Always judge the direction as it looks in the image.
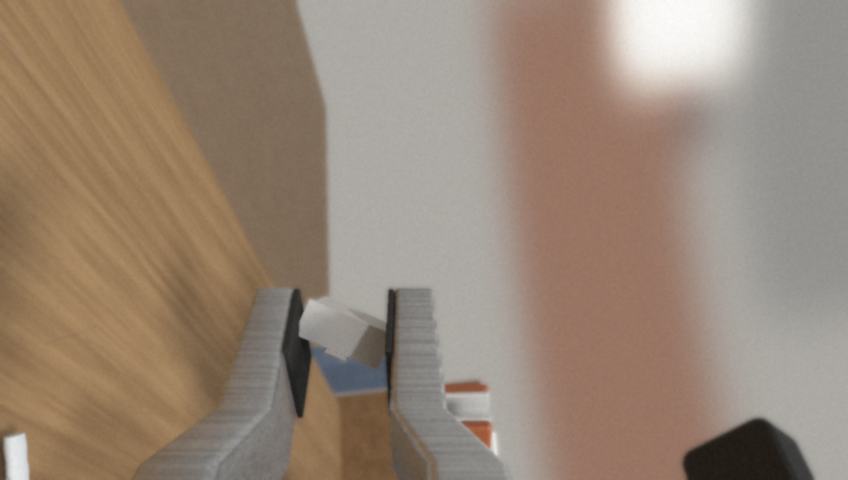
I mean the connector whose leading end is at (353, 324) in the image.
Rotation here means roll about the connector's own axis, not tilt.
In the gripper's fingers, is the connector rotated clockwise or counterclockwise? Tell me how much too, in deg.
Clockwise, 23.1°
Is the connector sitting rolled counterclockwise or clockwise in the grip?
Clockwise
